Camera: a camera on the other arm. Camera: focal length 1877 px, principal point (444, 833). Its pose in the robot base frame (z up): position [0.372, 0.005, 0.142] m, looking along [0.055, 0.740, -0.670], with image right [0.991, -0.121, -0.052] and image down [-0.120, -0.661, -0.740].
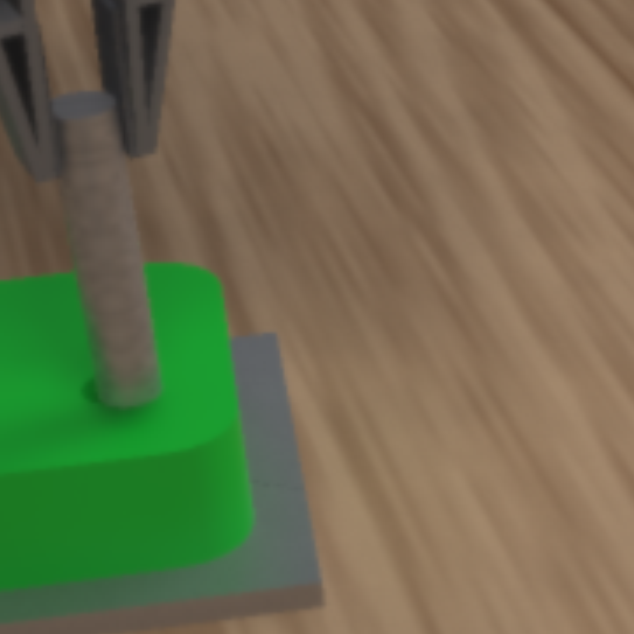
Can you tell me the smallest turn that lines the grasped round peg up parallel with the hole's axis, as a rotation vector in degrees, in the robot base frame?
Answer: [0, 0, 0]

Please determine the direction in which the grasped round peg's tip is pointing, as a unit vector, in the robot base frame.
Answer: [-0.01, 0.00, -1.00]

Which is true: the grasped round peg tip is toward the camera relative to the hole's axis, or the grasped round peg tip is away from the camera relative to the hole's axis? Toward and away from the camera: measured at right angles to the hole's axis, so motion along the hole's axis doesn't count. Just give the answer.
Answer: Toward

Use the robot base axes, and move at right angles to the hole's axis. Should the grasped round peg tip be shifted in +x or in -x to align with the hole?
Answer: -x

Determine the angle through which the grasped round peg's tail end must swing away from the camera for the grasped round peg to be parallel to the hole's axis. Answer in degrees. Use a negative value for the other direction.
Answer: 0

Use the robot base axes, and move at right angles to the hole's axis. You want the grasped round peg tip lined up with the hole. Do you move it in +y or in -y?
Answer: +y

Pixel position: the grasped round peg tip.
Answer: (130, 390)

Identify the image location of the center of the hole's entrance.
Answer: (113, 387)

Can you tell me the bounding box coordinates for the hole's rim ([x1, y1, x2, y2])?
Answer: [81, 371, 146, 403]

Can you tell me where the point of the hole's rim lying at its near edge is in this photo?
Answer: (116, 403)

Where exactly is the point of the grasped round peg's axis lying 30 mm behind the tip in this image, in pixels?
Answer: (90, 163)

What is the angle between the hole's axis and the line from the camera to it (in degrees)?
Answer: 62°

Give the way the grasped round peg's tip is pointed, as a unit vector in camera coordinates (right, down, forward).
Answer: [0.04, 0.74, 0.67]

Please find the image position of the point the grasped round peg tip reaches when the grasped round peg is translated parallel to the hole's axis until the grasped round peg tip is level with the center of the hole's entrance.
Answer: (133, 408)
